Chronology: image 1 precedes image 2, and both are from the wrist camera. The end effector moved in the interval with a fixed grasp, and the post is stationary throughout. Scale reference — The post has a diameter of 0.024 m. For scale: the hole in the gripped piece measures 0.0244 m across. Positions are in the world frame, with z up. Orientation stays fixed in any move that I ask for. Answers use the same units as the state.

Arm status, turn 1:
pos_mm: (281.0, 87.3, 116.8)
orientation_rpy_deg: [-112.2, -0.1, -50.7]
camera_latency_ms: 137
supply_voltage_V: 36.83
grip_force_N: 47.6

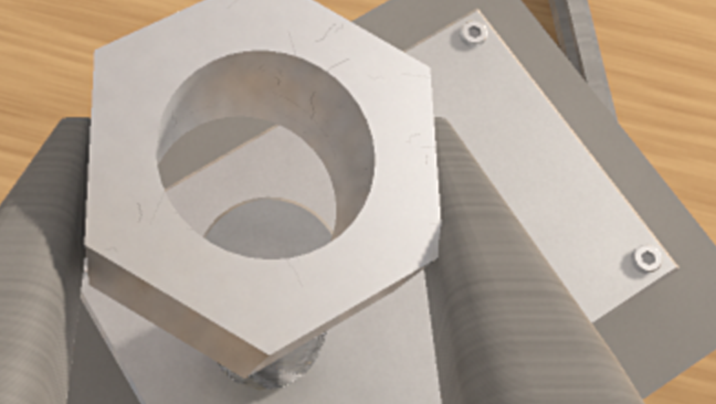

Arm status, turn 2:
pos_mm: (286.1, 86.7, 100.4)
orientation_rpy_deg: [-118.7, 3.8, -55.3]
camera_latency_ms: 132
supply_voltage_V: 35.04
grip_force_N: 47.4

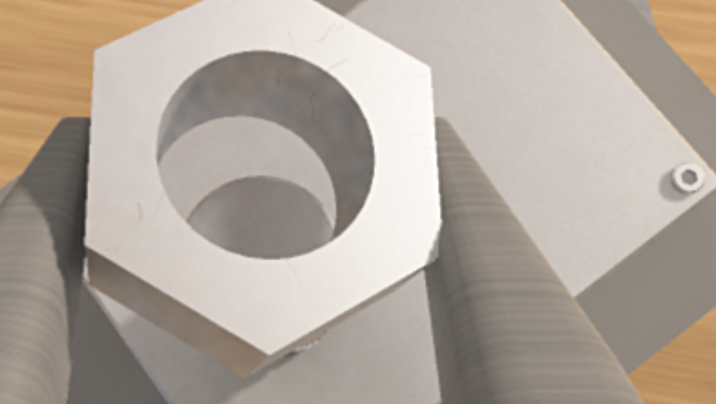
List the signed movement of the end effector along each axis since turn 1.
(5.1, -0.6, -16.4)
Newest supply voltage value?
35.04 V
